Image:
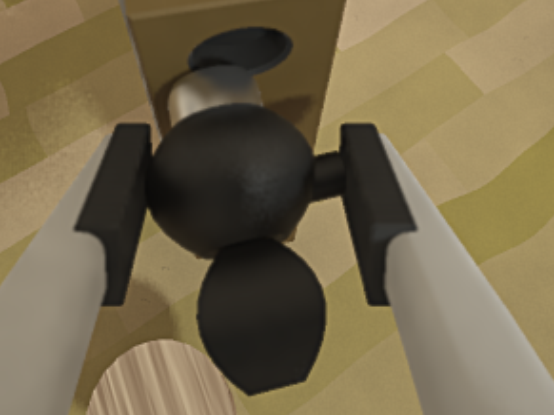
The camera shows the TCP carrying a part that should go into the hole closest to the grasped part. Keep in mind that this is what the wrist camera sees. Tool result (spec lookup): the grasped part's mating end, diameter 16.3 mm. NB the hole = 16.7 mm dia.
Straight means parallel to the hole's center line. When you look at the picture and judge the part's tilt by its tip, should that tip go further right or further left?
The tip should go further right.
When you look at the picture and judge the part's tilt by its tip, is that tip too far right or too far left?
The tip is too far left.
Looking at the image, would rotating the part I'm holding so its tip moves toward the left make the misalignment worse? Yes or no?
Yes
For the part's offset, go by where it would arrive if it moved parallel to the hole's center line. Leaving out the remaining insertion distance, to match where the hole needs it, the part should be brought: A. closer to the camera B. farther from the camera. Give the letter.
A
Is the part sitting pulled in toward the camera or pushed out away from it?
Pushed out away from the camera, 6.8 mm.
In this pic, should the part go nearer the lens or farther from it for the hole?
Nearer
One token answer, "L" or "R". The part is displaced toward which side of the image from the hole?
L
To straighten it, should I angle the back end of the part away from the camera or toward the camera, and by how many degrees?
Toward the camera, 4 degrees
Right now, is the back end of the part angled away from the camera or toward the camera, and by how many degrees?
Away from the camera, 4 degrees
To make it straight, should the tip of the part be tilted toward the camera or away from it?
The tip should be tilted 4° away from the camera.
